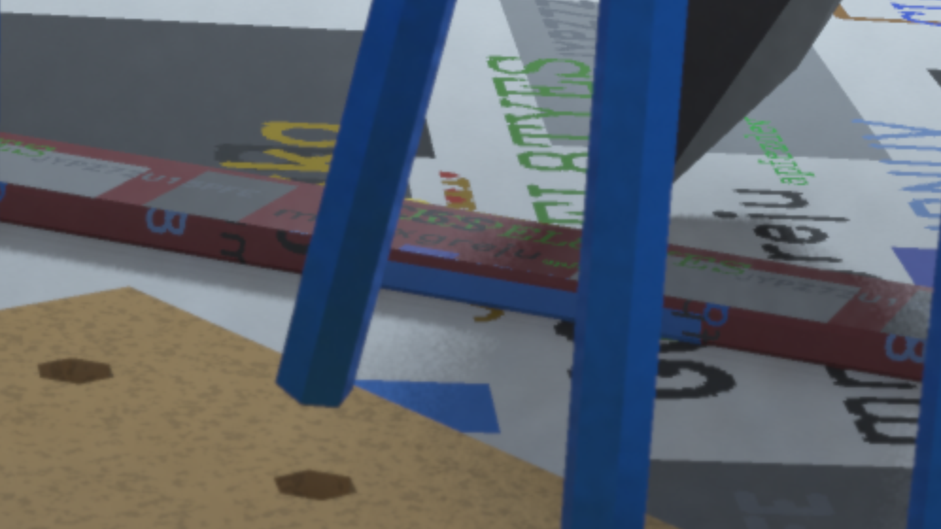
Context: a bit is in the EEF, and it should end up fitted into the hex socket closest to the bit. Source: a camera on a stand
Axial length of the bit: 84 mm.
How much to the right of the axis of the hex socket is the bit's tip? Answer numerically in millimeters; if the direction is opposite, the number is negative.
0

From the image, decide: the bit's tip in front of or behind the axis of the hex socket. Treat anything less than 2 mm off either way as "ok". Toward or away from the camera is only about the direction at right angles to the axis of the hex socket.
ok

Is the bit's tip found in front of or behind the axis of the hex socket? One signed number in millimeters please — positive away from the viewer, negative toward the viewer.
0

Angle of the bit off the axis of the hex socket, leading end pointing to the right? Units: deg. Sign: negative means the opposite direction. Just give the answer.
-10.1

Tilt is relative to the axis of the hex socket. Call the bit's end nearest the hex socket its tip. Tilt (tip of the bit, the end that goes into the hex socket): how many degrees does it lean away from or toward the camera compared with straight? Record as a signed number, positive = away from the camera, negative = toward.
13.3°

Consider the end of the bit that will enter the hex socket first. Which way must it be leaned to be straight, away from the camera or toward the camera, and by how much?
Toward the camera, 13.3°

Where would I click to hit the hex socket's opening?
(315, 485)

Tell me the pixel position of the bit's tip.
(312, 389)

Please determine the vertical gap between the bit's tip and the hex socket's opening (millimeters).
7 mm

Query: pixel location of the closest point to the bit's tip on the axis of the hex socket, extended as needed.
(319, 388)

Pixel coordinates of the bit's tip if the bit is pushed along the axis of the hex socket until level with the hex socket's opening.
(308, 486)
